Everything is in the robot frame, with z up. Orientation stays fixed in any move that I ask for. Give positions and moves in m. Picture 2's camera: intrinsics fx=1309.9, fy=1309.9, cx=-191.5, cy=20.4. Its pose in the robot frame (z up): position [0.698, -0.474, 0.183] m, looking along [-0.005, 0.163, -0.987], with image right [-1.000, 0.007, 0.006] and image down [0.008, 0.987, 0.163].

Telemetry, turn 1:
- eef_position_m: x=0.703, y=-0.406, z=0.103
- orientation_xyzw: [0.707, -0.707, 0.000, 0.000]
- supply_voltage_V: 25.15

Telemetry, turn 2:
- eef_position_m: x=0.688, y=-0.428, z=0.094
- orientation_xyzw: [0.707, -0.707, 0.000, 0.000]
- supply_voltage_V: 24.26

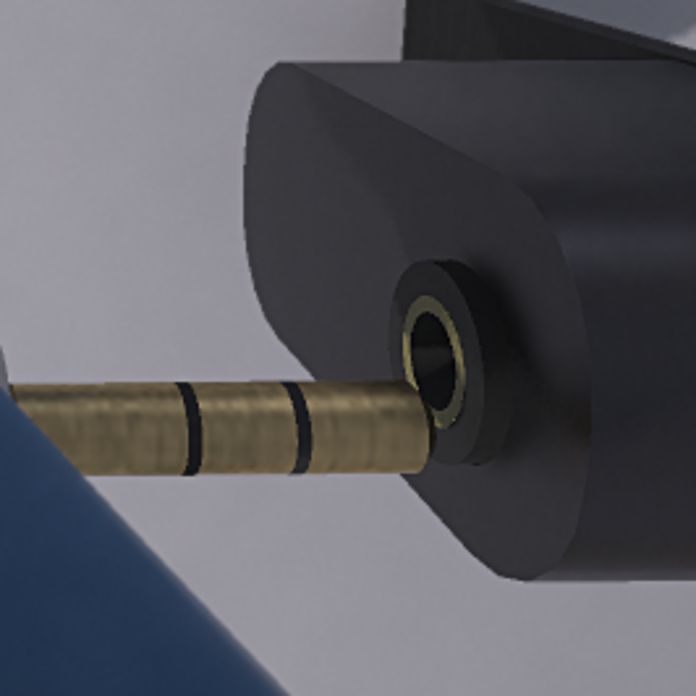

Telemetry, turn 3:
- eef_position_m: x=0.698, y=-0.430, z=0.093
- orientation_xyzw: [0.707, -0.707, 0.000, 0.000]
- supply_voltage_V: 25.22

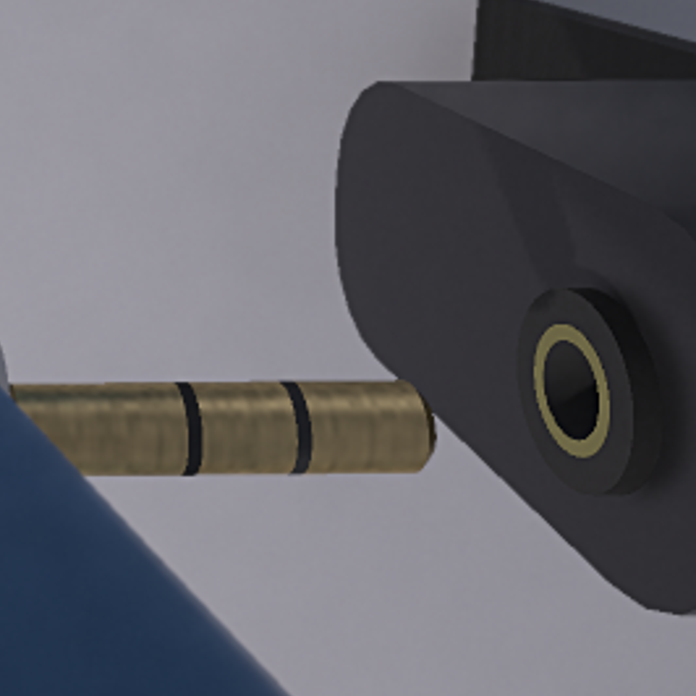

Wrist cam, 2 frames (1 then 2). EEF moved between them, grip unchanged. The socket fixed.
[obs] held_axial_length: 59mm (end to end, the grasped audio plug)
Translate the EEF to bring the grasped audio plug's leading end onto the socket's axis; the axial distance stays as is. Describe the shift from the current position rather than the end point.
x=0.000, y=-0.001, z=-0.003
